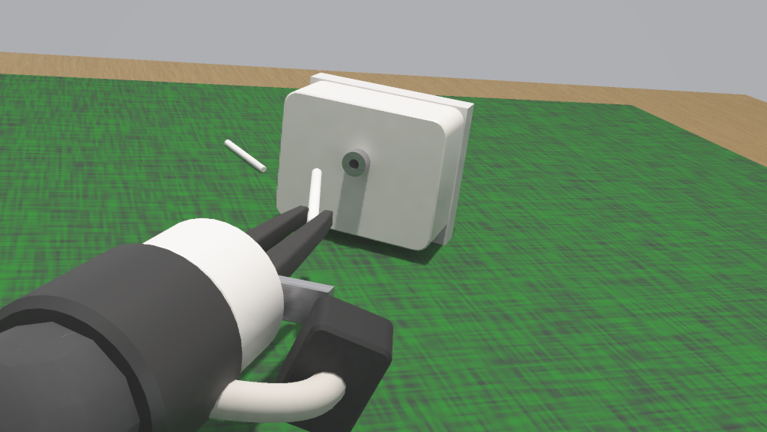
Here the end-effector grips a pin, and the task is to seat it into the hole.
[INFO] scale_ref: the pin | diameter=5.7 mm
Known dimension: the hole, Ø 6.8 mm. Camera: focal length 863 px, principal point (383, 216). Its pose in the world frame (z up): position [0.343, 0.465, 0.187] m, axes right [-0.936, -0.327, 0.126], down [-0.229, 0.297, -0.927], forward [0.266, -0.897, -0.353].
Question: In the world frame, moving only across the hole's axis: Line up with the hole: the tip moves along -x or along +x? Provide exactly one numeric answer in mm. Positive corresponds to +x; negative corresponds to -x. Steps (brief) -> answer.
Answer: Move right ≈ -0.4 mm, along [-0.99, 0.00, 0.13]
Move toward the bottom of the picture ≈ 10.1 mm, along [-0.13, 0.00, -0.99]
x: -0.4 × -0.99 + 10.1 × -0.13 = -0.9 mm
Answer: -0.9
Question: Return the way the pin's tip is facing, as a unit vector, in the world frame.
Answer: [0.37, -0.93, 0.03]
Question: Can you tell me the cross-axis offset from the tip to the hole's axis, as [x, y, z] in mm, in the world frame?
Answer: [-0.9, 0.0, -10.1]
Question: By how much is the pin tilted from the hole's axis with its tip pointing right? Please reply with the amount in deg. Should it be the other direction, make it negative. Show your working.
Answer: Tip at (316, 172)
50 mm back along its center line: (313, 206)
If it were straight, that would be at (278, 196)
The difference has a component of 32.4 px right
At about 1.77 px/mm, that's 32.4 / 1.77 = 18.3 mm
Its back end leans asin(18.3 / 50) = 21° that way, so its tip points left
Answer: -21
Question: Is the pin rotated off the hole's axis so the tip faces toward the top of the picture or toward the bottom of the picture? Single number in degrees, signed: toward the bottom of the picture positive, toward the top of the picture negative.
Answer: -5
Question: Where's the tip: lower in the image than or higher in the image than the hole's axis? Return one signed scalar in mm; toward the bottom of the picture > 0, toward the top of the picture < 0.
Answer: -10.1
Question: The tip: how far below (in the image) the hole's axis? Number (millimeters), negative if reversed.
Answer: -10.1
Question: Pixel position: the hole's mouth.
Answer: (353, 164)
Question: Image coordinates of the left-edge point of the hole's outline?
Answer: (348, 163)
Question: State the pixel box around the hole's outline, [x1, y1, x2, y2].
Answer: [348, 159, 358, 169]
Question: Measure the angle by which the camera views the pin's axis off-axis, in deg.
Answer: 20
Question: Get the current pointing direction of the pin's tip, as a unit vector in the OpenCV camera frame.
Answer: [-0.04, -0.39, 0.92]
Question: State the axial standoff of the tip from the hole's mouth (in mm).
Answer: 59.8
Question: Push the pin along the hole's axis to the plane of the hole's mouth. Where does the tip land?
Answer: (354, 148)
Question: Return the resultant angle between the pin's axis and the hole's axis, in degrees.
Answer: 22
